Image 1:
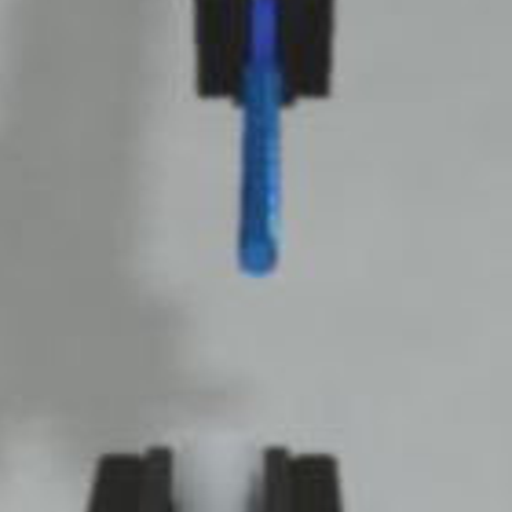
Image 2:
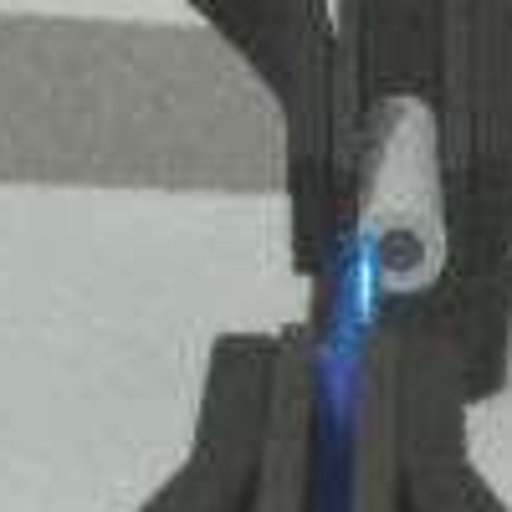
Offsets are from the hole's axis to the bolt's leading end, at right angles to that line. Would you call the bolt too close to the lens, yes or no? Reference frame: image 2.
Yes
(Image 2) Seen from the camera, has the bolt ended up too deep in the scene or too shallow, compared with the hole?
Too shallow
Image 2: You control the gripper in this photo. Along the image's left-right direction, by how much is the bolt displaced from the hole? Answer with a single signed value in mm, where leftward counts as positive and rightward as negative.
+3.6 mm
